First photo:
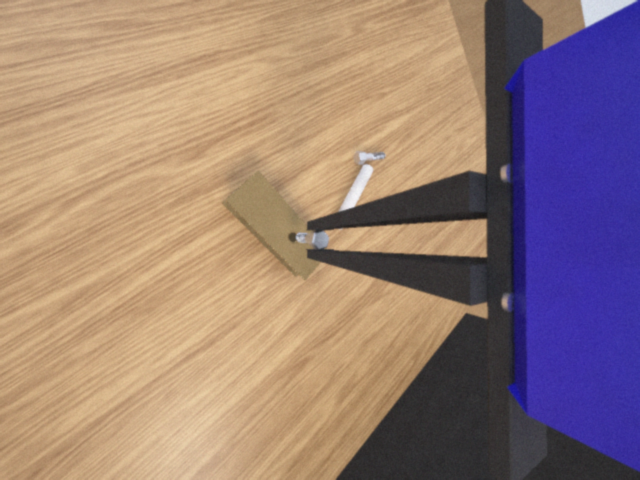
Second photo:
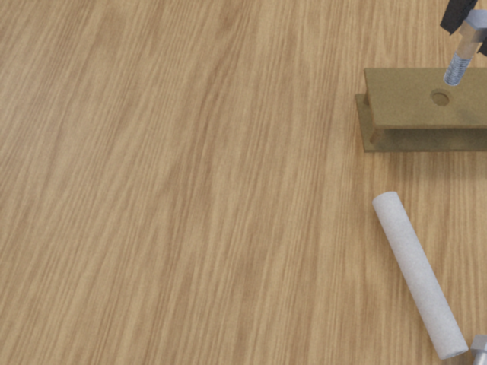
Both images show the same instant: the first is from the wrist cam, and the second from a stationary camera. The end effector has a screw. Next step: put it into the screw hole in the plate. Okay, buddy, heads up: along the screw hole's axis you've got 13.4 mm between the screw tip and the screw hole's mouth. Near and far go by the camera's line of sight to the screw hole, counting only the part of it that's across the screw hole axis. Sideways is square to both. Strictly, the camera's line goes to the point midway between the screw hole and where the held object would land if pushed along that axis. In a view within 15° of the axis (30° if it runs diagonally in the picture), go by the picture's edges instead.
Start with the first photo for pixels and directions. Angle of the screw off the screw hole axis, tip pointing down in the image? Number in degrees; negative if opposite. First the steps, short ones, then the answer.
Tip at (300, 237)
30 mm back along its center line: (316, 239)
If it were straight, that would be at (316, 238)
The difference has a component of 1.4 px down in the image
At about 1.38 px/mm, that's 1.4 / 1.38 = 1.0 mm
Its tail end leans asin(1.0 / 30) = 2° that way, so its tip points up in the image
Answer: -2

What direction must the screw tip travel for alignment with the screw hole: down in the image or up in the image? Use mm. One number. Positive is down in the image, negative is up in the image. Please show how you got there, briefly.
Tip at (300, 237), screw hole at (293, 237)
Gap along the axis ≈ 13.4 mm
Pushed straight in, it lands at (293, 237)
Its miss has a component of 0.1 px up in the image
Scale that way ≈ 1.14 px/mm
Offset = 0.1 / 1.14 = 0.1 mm
Answer: 0.1

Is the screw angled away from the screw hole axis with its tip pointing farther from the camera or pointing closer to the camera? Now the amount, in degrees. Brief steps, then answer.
Tip at (300, 237)
30 mm back along its center line: (316, 239)
If it were straight, that would be at (316, 238)
The difference has a component of 0.5 px closer to the camera
At about 1.23 px/mm, that's 0.5 / 1.23 = 0.4 mm
Its tail end leans asin(0.4 / 30) = 1° that way, so its tip points farther from the camera
Answer: farther, 1 degree

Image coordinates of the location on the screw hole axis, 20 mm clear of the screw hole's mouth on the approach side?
(303, 237)

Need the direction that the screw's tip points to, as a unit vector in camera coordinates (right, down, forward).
[-0.46, -0.06, 0.89]

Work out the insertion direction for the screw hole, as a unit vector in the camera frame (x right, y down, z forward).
[-0.47, -0.03, 0.88]

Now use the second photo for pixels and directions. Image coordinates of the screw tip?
(451, 80)

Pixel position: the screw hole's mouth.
(441, 97)

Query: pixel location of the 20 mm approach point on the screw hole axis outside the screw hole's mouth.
(456, 70)

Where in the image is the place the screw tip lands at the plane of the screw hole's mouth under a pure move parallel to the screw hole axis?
(441, 97)

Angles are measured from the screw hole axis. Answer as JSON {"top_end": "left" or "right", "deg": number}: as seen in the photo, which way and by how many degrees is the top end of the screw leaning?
{"top_end": "left", "deg": 2}

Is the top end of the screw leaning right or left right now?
Left
